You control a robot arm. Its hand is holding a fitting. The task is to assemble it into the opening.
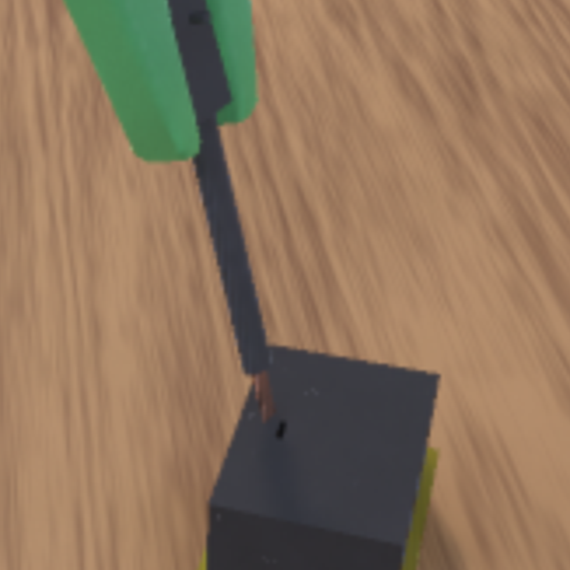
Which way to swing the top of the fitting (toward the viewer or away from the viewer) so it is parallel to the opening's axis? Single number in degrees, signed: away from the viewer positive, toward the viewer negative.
-16

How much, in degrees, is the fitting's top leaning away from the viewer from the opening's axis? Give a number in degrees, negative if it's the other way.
16

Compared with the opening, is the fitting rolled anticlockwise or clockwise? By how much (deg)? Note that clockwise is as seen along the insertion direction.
Unclear from this view: somewhere between 56° clockwise and 6° clockwise. I'd look again from closer, or from another side.

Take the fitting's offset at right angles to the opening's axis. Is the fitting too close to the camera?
No.

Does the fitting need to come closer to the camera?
Yes.

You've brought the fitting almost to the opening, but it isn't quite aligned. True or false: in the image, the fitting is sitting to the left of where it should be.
True

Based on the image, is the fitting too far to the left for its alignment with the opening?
Yes

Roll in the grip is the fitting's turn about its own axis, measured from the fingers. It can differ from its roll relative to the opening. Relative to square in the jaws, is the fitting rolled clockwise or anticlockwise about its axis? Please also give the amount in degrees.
Unclear from this view: probably between 10° clockwise and 40° anticlockwise. I'd look again from closer, or from another side.

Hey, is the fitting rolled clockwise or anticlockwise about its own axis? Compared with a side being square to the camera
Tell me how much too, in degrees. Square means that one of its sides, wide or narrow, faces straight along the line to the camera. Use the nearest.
Unclear from this view: somewhere between 38° clockwise and 12° anticlockwise. A closer look or another angle would help.

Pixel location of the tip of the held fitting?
[269, 416]

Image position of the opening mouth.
[281, 430]

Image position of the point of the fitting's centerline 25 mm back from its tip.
[234, 266]

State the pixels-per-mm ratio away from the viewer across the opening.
4.6

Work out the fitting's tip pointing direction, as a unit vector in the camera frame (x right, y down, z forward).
[0.26, 0.87, 0.41]

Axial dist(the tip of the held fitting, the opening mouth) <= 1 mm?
yes

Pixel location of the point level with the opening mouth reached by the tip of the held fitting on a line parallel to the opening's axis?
[269, 419]
